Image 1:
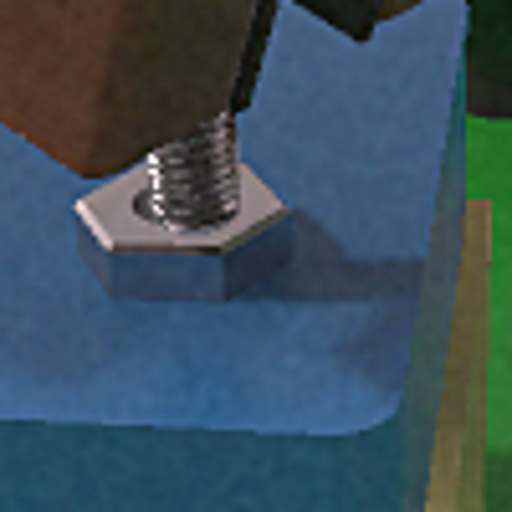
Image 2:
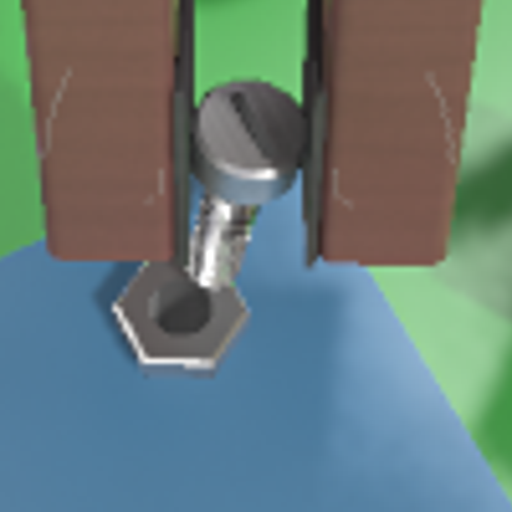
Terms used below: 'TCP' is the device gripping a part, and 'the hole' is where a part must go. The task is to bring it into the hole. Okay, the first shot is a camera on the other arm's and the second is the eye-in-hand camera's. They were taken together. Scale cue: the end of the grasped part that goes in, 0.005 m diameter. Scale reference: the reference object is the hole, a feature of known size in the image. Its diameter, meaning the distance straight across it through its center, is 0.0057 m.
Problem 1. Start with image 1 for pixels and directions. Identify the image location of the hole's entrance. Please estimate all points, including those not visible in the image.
[181, 202]
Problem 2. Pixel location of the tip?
[197, 208]
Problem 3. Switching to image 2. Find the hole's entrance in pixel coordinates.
[181, 307]
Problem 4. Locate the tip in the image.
[212, 265]
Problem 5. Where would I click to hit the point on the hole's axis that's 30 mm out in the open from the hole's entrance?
[175, 147]
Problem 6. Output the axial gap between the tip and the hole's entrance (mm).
1.7 mm
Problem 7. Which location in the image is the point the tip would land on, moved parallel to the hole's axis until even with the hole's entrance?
[212, 273]
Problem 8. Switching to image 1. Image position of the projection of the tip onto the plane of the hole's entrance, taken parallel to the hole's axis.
[198, 236]
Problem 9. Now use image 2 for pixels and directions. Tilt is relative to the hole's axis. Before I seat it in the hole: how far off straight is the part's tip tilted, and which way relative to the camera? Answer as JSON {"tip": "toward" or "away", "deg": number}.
{"tip": "toward", "deg": 3.6}
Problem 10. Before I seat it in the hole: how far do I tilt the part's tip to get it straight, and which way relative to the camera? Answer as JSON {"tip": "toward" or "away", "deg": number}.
{"tip": "away", "deg": 3.6}
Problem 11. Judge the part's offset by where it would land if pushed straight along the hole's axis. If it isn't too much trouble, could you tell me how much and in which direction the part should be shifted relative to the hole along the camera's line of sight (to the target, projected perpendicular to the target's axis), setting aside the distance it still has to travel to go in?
3.3 mm toward the camera
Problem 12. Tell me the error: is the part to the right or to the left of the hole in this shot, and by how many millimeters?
To the right, 2.9 millimeters
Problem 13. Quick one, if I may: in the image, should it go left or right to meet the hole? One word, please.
left
